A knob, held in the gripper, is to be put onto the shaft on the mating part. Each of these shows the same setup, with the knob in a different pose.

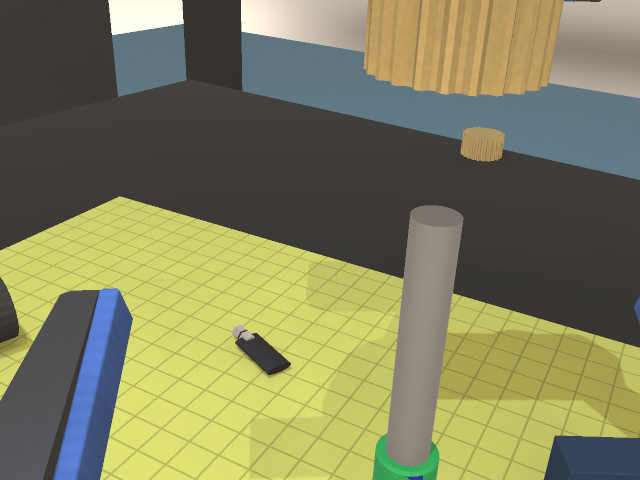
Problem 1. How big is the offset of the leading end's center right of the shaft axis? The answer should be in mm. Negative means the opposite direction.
0.0
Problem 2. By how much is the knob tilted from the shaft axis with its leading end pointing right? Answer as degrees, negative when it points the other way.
0
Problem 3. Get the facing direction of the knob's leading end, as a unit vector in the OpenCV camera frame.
[-0.04, 0.89, 0.45]
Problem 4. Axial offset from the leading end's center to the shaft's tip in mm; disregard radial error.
23.3 mm

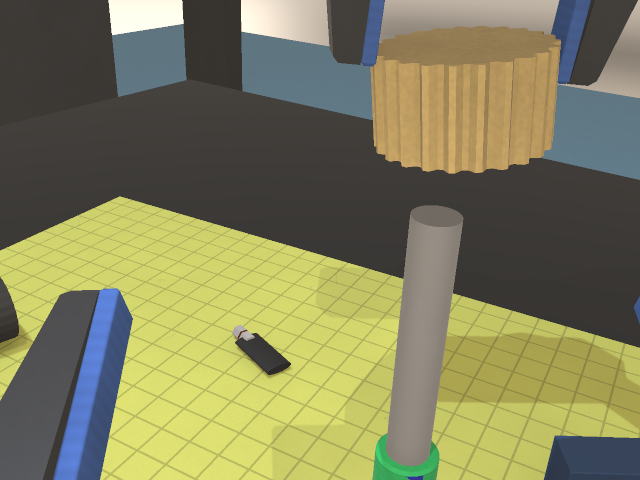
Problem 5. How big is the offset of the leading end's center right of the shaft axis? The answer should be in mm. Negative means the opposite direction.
2.3
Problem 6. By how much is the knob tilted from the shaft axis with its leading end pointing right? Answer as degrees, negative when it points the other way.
6
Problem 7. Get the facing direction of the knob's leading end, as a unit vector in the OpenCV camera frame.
[0.08, 0.89, 0.46]
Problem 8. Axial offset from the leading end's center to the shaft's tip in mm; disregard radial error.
12.9 mm

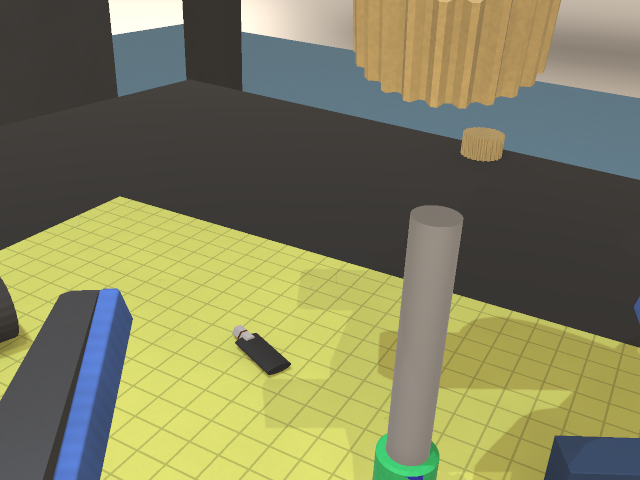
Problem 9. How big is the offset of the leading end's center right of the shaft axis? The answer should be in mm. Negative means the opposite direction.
-1.2
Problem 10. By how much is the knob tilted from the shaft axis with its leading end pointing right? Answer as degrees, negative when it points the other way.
0
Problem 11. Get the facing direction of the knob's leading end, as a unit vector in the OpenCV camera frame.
[0.05, 0.66, 0.75]
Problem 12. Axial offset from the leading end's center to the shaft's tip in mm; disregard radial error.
27.2 mm

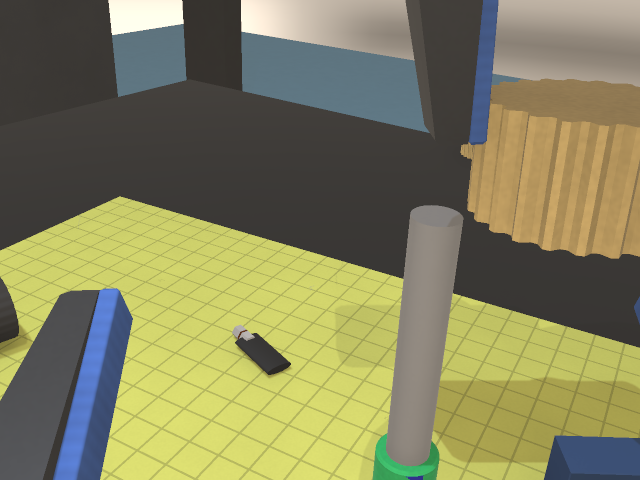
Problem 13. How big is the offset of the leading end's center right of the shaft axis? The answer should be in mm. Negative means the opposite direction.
18.7
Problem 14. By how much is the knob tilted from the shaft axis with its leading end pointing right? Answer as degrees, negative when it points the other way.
2
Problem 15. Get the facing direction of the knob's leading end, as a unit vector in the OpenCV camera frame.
[-0.01, 0.92, 0.40]
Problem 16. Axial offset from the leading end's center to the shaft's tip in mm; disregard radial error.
10.5 mm

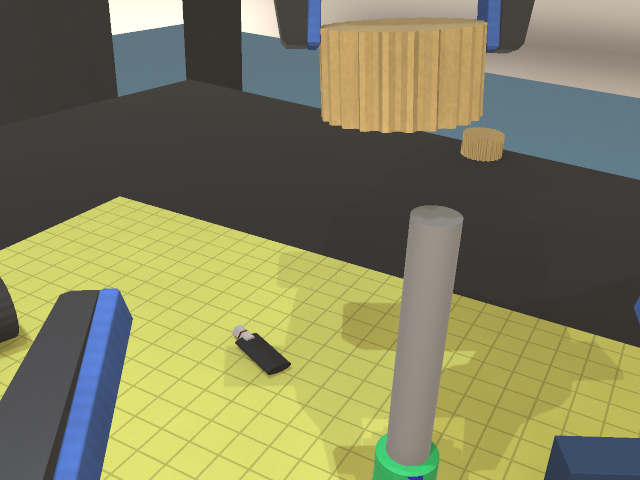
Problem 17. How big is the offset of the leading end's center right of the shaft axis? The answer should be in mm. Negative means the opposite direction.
-7.7
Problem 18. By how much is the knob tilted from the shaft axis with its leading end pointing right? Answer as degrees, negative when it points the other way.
5
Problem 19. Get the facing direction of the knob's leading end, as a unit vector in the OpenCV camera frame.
[0.04, 0.93, 0.38]
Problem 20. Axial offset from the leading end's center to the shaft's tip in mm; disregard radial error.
13.3 mm

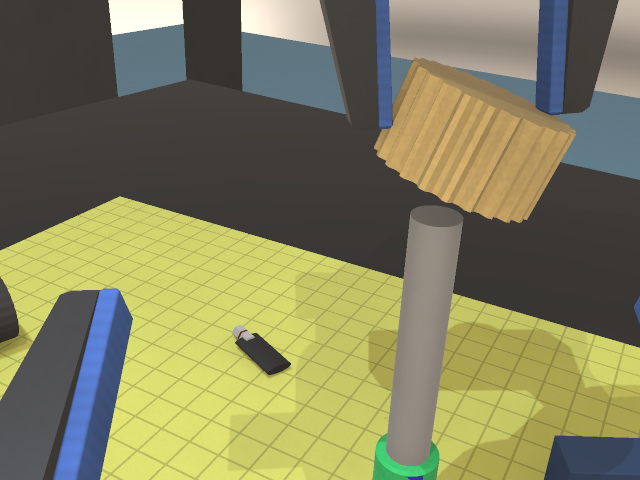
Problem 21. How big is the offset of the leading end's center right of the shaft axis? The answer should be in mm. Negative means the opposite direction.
1.5
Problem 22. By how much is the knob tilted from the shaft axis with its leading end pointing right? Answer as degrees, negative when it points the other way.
-19
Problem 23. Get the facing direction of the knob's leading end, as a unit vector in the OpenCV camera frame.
[-0.37, 0.84, 0.40]
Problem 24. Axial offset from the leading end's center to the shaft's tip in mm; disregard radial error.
6.1 mm

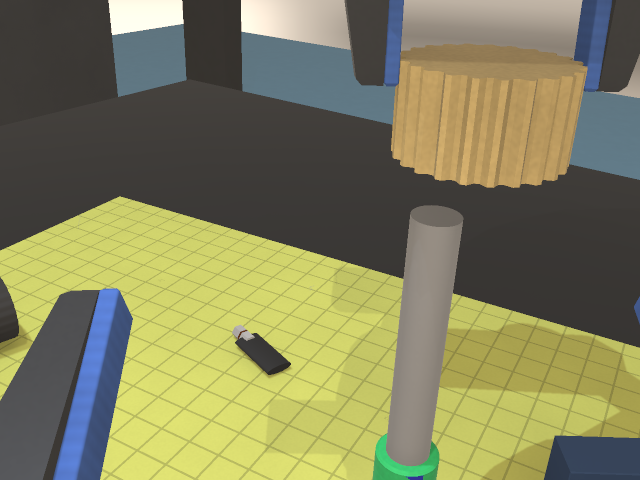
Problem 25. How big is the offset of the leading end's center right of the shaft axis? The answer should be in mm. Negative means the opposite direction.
5.1
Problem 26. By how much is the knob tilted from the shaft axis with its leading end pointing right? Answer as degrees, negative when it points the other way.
1
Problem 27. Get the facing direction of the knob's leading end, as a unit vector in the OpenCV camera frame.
[-0.02, 0.90, 0.44]
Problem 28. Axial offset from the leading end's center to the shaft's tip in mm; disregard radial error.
10.7 mm

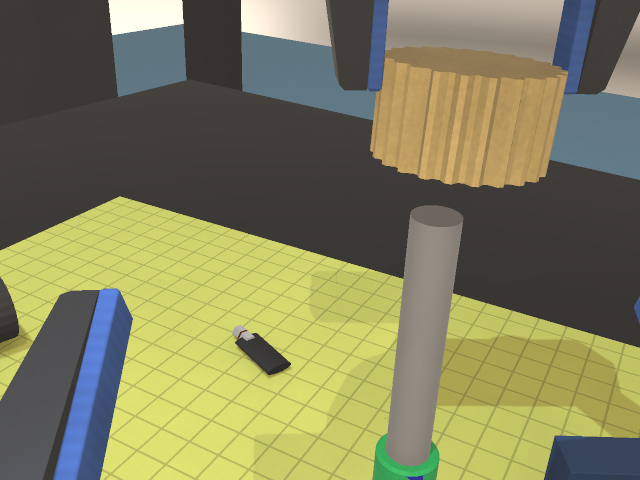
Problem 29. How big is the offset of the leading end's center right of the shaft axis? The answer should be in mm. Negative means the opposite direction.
2.0
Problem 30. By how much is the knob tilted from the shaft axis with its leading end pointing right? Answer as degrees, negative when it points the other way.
-2
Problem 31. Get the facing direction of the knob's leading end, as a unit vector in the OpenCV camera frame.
[-0.07, 0.91, 0.40]
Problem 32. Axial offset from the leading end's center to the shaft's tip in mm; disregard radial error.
10.5 mm
